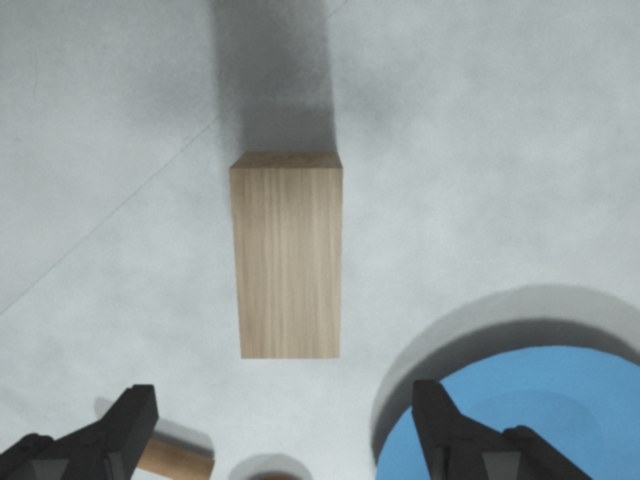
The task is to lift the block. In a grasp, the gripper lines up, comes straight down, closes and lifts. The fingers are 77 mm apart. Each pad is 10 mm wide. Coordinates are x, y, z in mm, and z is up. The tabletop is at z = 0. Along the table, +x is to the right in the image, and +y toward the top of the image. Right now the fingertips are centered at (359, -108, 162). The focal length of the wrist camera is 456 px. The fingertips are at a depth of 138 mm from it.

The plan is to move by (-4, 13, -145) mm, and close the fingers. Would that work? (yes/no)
yes

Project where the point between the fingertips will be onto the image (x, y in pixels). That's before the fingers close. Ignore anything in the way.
(292, 220)

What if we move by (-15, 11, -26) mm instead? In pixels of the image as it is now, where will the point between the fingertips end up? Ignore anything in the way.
(244, 324)

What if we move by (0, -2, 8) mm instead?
(283, 422)

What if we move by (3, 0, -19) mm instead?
(296, 363)

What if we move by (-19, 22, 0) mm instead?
(217, 334)
